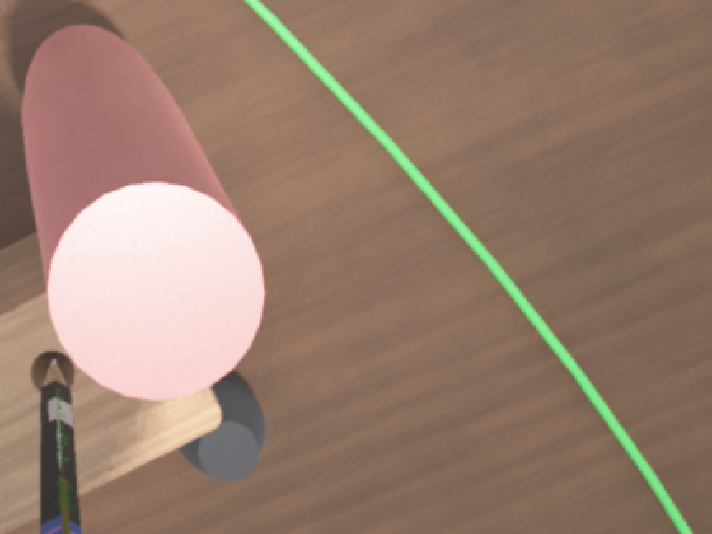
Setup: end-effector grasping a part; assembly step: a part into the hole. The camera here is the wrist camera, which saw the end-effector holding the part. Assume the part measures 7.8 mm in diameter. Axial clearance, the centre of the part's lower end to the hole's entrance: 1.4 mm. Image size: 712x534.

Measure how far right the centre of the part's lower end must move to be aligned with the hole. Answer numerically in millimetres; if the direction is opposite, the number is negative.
0
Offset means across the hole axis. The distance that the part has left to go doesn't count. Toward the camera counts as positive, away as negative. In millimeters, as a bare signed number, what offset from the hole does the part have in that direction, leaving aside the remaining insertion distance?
4
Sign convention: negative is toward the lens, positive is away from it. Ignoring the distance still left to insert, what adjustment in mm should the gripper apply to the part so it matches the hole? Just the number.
4
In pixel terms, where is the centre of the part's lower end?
(54, 360)
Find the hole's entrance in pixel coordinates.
(52, 373)
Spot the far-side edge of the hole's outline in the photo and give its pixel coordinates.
(53, 396)
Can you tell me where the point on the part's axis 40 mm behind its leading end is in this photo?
(58, 493)
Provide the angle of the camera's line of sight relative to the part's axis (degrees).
31 deg
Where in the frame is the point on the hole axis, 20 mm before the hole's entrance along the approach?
(53, 431)
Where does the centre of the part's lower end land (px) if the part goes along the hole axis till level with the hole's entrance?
(53, 357)
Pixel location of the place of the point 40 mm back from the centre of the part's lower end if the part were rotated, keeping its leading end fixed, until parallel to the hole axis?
(56, 492)
